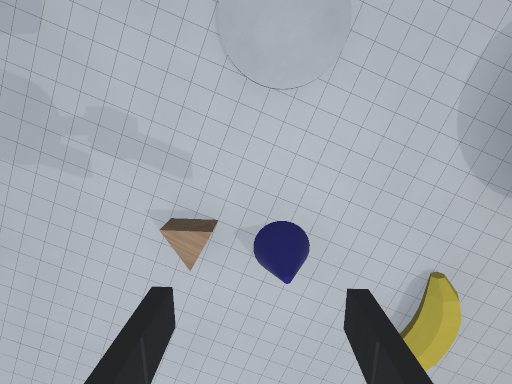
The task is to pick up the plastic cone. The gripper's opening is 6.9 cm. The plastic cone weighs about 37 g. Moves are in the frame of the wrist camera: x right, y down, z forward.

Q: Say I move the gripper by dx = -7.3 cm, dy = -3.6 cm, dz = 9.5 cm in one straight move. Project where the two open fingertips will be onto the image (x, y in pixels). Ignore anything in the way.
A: (118, 206) and (207, 206)

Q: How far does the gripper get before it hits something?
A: All the way

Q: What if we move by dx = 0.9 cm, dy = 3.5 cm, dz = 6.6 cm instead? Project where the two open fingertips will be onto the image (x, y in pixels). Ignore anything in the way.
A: (219, 316) and (324, 317)

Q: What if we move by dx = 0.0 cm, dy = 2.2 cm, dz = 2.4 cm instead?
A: (189, 329) and (328, 331)
